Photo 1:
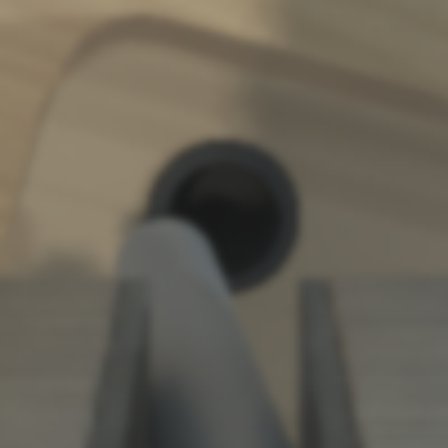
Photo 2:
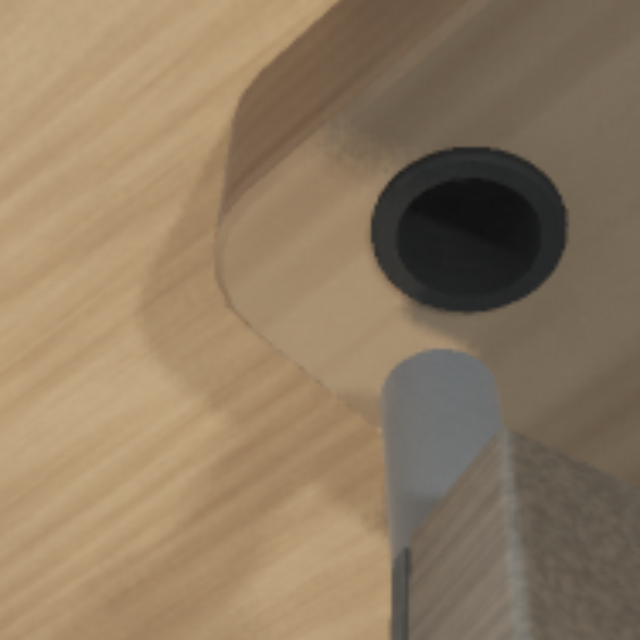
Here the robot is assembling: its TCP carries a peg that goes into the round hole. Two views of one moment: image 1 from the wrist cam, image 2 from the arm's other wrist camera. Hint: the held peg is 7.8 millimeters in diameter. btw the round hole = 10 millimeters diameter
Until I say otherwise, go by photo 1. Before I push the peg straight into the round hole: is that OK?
Not yet. Tilt the peg's rear end 8 deg left, pivoting on its tip. Move the peg 4.7 mm right and 0.8 mm to the near side. Then slide it straight in.
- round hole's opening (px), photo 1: [223, 219]
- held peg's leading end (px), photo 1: [163, 267]
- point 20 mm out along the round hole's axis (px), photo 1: [223, 296]
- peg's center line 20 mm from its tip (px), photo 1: [192, 361]
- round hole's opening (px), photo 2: [468, 238]
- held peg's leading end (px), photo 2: [438, 396]
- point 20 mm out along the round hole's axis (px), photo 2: [469, 431]
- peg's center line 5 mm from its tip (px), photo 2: [443, 439]
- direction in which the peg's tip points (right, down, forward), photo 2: [0.05, -0.59, 0.80]
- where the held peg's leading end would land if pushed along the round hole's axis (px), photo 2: [440, 289]
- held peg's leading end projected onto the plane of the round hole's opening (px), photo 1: [168, 225]
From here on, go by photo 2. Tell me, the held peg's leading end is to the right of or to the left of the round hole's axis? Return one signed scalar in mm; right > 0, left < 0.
-2.0
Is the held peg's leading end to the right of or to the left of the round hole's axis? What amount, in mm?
2.0 mm left
